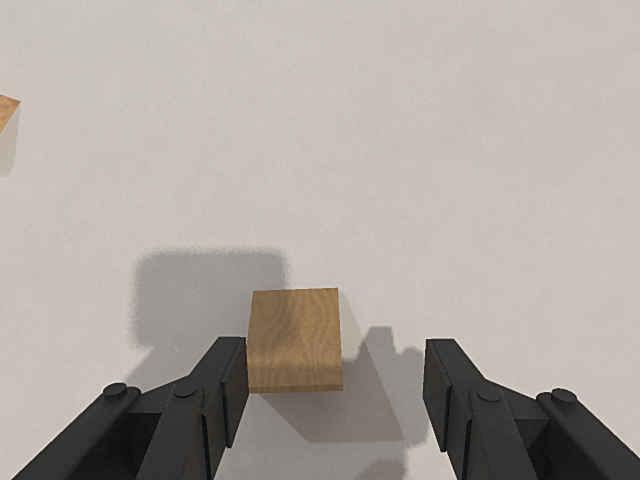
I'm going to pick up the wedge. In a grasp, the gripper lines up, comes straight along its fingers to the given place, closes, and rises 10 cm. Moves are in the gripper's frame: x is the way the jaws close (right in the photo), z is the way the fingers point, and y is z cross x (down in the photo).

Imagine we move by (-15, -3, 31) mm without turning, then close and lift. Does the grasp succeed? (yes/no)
yes
